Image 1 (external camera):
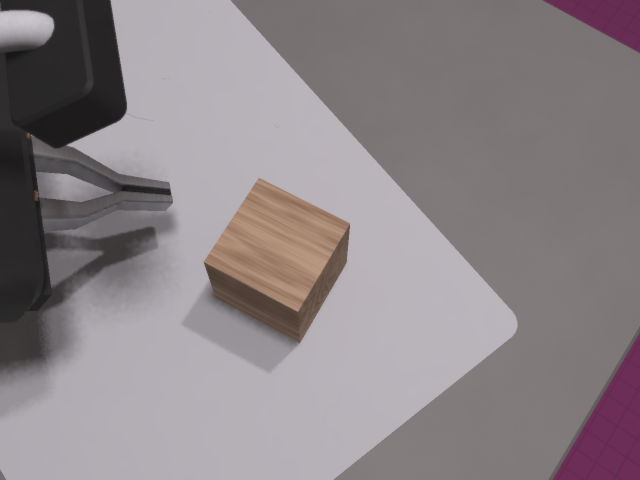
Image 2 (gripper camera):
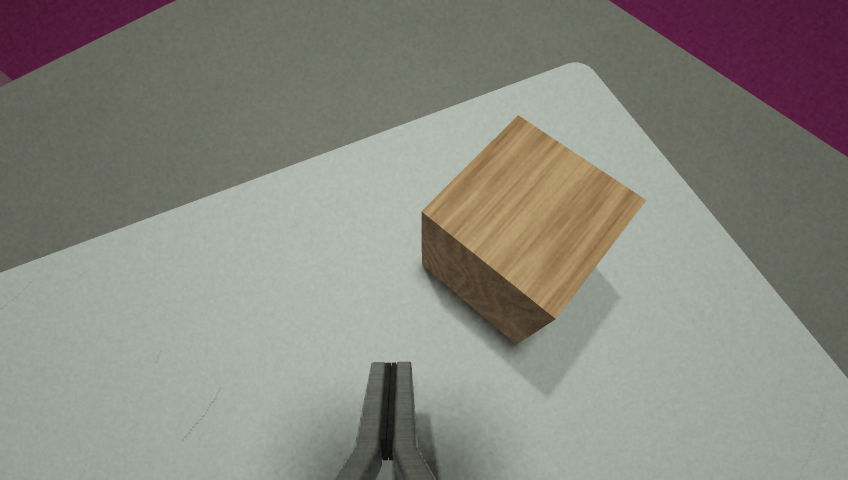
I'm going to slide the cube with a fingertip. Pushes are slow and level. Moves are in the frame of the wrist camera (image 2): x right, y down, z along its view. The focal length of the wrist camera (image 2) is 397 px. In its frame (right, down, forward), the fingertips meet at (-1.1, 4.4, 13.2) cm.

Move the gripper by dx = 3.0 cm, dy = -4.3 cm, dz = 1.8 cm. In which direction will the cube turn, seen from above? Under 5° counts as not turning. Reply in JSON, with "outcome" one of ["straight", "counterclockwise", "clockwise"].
{"outcome": "clockwise"}

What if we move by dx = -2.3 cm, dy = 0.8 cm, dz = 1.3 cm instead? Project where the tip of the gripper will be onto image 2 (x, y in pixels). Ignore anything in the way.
(332, 384)

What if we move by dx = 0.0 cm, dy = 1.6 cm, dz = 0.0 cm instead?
(391, 422)

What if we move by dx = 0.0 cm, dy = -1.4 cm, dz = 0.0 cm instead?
(392, 331)

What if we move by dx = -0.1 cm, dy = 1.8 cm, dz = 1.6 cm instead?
(392, 405)

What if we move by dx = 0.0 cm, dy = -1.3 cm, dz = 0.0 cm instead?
(391, 333)

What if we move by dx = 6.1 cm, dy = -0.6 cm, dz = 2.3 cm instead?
(553, 338)
